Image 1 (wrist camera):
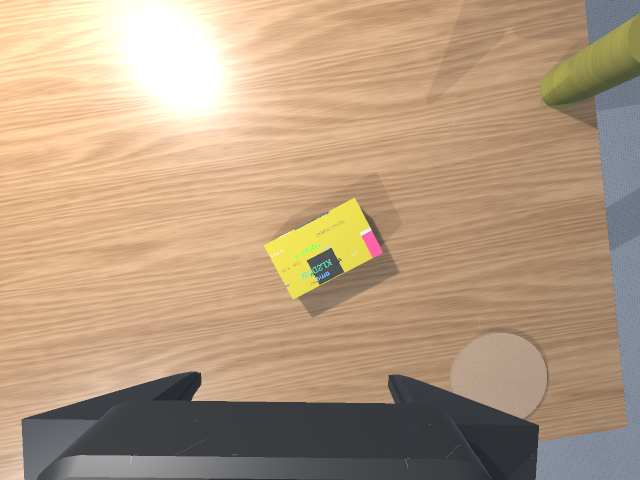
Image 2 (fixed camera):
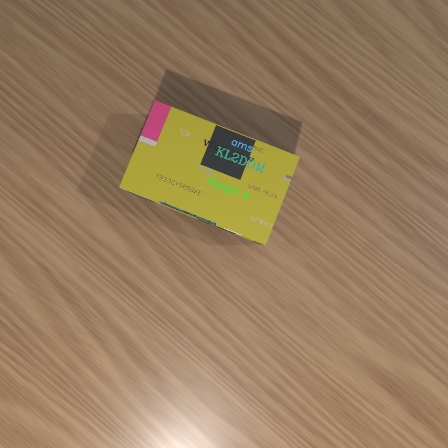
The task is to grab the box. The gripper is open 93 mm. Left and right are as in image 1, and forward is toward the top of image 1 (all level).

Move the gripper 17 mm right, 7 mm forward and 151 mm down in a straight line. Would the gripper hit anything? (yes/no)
no
